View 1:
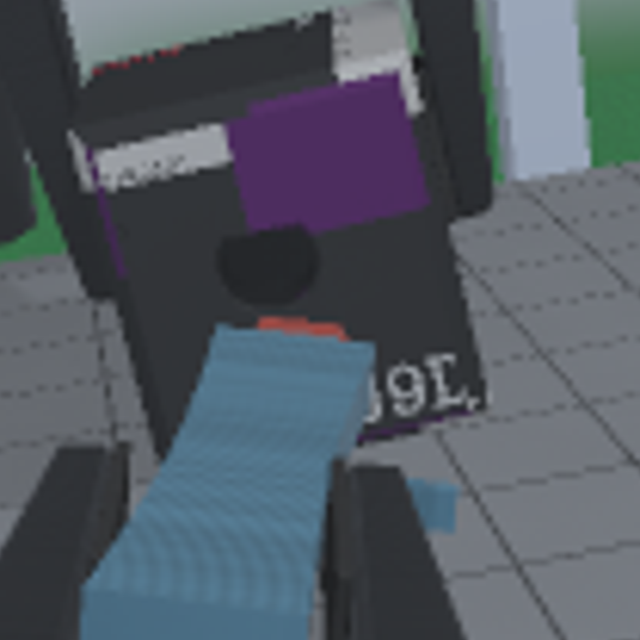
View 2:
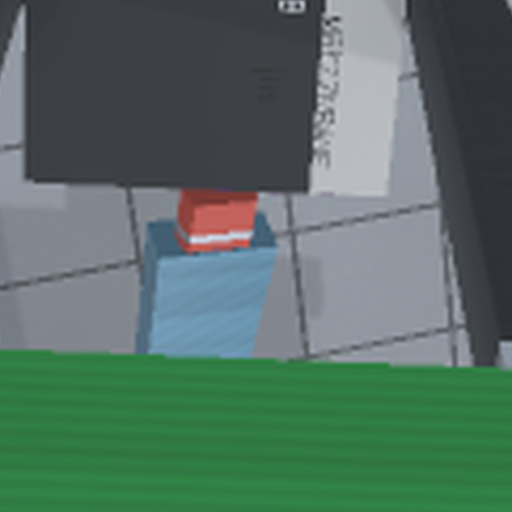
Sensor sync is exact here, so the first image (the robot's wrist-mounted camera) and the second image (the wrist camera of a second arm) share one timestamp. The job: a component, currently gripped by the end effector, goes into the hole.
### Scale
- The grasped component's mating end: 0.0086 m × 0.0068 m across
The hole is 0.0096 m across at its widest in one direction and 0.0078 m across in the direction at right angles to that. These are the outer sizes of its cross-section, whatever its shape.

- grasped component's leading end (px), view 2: (220, 189)

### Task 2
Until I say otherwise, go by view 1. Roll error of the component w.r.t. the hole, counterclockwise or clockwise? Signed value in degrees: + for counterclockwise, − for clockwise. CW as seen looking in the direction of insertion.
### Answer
-18

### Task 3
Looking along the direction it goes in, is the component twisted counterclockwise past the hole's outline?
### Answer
No.
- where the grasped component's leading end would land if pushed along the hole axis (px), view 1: (300, 281)

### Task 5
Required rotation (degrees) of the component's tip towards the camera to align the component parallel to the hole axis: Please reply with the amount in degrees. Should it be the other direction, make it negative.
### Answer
4

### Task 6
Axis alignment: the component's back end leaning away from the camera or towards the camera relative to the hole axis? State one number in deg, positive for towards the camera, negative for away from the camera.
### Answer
4
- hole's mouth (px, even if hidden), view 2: (201, 84)
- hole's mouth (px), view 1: (267, 263)

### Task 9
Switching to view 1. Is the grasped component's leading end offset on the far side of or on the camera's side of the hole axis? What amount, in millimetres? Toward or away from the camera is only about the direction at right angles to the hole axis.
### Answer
far side, 1.8 mm
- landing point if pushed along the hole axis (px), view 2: (227, 68)
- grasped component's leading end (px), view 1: (300, 346)

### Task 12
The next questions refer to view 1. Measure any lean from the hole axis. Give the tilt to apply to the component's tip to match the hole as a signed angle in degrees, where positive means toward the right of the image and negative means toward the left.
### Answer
-7°
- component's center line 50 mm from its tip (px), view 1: (208, 601)
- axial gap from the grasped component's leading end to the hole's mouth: 15.8 mm
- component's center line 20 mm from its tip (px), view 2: (193, 345)

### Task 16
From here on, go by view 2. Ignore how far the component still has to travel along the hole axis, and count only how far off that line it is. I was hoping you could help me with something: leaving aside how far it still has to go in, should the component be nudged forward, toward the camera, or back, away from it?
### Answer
forward
